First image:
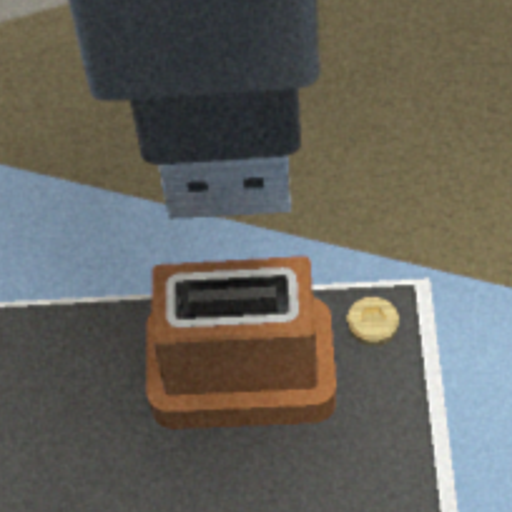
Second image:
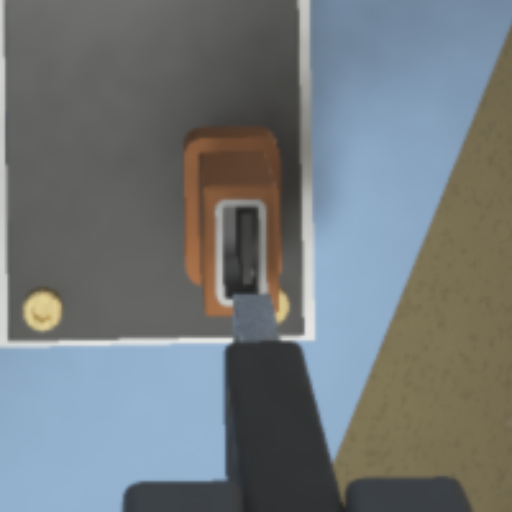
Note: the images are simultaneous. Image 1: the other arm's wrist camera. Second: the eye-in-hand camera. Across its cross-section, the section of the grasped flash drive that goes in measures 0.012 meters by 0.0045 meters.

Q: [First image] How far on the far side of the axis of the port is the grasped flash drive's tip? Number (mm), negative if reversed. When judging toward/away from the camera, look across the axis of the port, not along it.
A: -0.8
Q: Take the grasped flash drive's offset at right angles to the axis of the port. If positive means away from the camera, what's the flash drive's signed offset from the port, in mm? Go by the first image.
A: -0.8 mm
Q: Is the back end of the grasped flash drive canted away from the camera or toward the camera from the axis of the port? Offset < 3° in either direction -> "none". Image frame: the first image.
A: none
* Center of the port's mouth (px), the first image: [231, 297]
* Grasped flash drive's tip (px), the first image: [229, 197]
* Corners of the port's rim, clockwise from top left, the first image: [174, 281], [288, 274], [290, 314], [175, 320]
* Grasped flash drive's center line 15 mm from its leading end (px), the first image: [217, 107]
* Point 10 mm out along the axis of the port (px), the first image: [225, 249]
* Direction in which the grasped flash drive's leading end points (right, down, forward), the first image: [0.15, 0.55, 0.82]
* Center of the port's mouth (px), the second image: [241, 252]
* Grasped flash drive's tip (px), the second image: [252, 344]
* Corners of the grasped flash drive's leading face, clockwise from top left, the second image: [232, 293], [270, 292], [272, 396], [233, 397]
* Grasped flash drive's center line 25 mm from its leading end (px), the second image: [279, 494]
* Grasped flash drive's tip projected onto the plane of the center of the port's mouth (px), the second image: [236, 260]
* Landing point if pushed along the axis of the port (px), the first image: [242, 302]
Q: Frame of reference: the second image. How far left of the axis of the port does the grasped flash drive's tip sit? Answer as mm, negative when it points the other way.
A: 0.9
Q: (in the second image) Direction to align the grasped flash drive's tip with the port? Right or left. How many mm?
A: Right, 0.9 mm
